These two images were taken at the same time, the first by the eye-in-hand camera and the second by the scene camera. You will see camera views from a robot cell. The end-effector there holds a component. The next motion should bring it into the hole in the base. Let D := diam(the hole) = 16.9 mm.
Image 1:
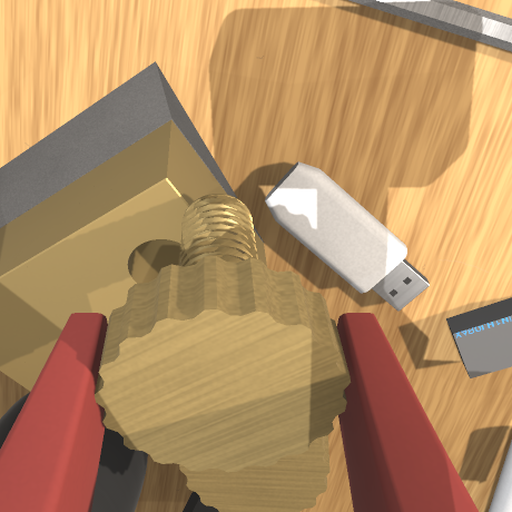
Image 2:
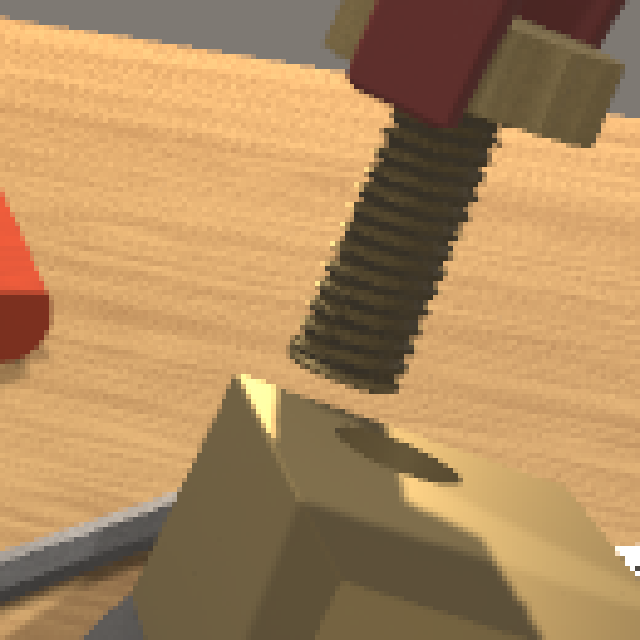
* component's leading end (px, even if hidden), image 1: (217, 222)
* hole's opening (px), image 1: (162, 267)
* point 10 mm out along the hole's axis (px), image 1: (160, 295)
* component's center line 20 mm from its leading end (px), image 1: (219, 280)
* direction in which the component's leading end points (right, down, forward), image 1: [-0.03, -0.63, 0.77]
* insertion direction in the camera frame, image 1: [-0.03, -0.66, 0.75]
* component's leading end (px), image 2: (341, 373)
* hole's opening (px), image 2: (398, 456)
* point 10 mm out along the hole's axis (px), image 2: (434, 378)
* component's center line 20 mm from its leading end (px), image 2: (404, 224)
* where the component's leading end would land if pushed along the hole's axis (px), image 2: (330, 397)
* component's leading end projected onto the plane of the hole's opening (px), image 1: (217, 214)

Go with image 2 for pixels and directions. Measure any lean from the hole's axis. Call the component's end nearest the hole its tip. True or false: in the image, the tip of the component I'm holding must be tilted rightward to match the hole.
False

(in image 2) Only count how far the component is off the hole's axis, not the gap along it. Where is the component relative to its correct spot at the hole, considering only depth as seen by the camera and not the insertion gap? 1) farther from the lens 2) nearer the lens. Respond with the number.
1

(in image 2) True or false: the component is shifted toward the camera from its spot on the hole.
False

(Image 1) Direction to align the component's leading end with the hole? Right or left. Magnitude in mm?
12.4 mm left

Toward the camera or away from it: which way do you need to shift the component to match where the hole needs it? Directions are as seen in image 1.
Away

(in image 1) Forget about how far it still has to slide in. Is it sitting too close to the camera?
Yes
